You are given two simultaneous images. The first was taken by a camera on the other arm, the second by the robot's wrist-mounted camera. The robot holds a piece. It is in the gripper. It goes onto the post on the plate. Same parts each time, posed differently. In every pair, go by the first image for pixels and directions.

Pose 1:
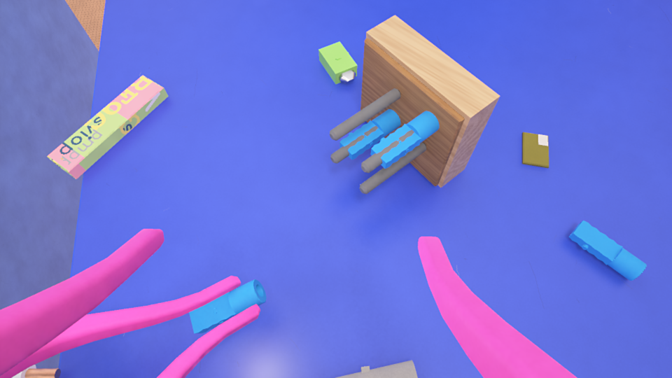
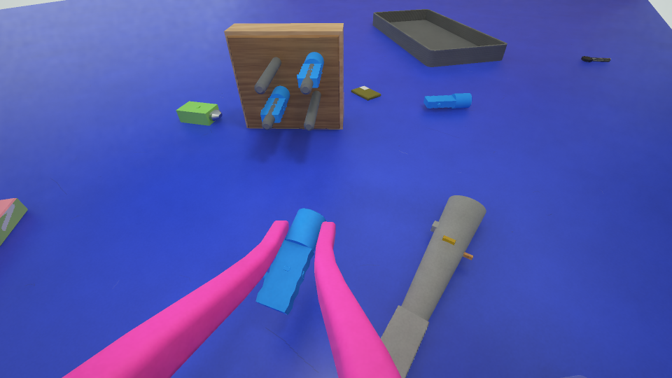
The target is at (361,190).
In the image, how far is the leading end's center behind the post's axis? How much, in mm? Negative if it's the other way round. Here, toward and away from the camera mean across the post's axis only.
-4
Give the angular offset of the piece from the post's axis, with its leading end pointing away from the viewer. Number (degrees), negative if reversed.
-23.9
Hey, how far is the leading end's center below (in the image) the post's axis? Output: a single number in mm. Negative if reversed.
9

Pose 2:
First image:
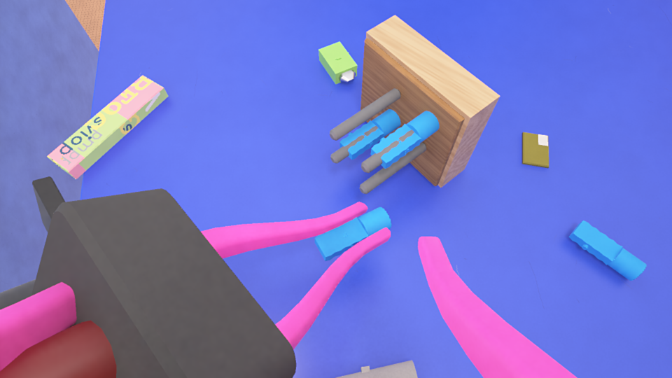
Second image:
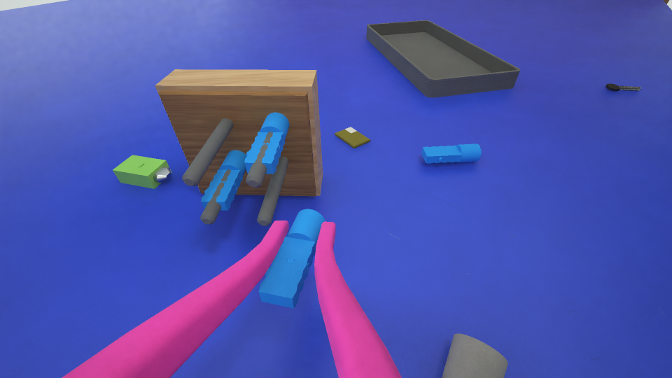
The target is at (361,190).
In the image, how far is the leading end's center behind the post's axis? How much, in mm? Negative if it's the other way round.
-12
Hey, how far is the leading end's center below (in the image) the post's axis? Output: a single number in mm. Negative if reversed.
17
